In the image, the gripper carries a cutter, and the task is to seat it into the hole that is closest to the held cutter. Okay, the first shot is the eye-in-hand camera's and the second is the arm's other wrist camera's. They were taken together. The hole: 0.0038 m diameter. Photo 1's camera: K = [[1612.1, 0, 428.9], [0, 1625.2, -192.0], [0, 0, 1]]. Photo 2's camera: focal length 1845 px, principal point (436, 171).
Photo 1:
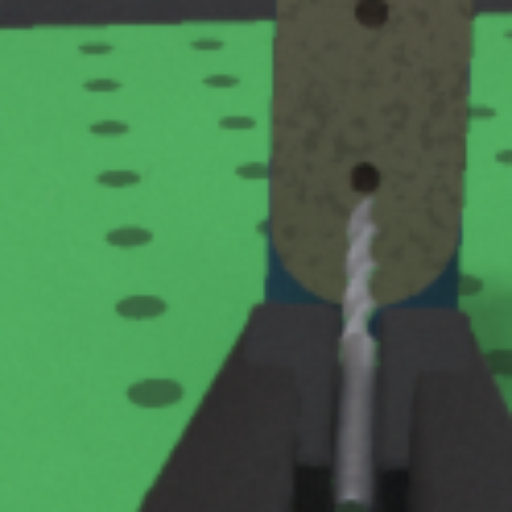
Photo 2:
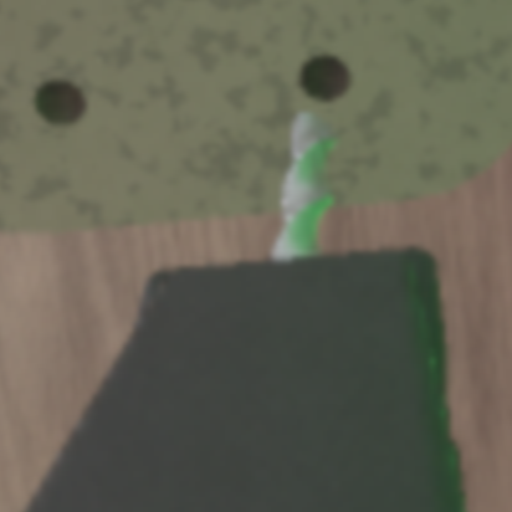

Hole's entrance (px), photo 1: (364, 178)
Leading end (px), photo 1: (364, 208)
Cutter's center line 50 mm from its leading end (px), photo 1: (353, 466)
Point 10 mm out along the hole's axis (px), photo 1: (363, 214)
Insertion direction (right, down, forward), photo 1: [-0.02, -0.16, 0.99]
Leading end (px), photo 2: (317, 127)
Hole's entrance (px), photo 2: (325, 78)
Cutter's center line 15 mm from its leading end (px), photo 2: (304, 236)
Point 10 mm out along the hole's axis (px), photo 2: (317, 140)
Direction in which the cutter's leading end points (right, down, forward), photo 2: [0.00, -0.47, 0.88]
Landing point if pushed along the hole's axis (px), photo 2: (324, 76)
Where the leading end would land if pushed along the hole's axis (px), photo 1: (365, 178)
